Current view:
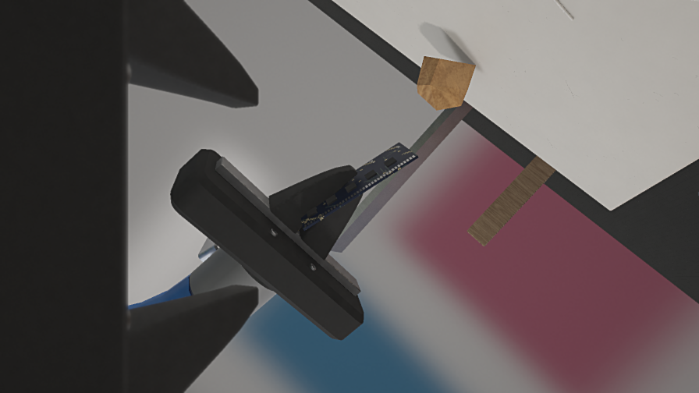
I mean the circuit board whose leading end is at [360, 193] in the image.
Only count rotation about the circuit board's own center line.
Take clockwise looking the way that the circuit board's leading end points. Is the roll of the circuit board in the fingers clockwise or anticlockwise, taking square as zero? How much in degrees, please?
anticlockwise, 10 degrees
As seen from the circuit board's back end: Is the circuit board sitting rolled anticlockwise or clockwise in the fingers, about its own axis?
anticlockwise
